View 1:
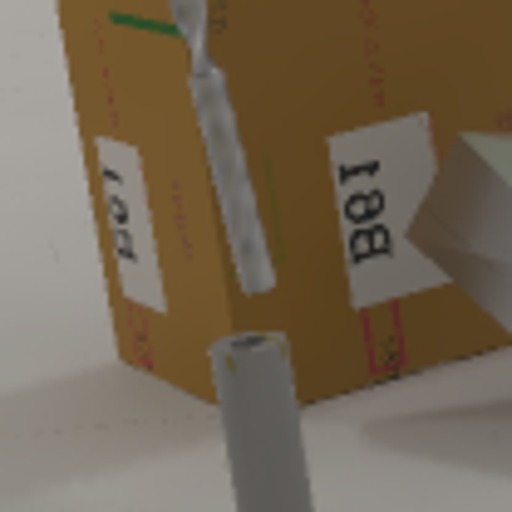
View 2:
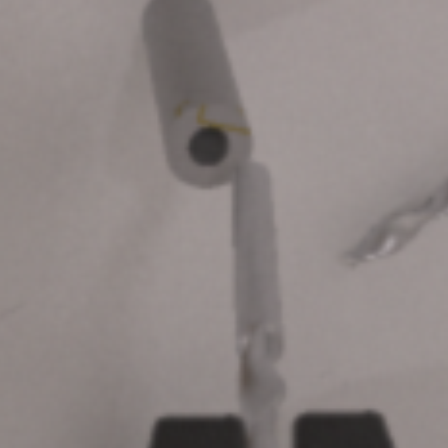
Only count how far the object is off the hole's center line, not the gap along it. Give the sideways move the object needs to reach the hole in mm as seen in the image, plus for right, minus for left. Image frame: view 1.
-2 mm
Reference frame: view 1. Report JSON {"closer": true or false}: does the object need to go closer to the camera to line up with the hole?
{"closer": false}
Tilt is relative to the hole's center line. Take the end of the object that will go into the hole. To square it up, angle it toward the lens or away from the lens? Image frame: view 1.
Away from the lens
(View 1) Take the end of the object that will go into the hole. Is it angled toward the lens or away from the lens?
Toward the lens
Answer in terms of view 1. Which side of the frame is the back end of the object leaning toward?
Left
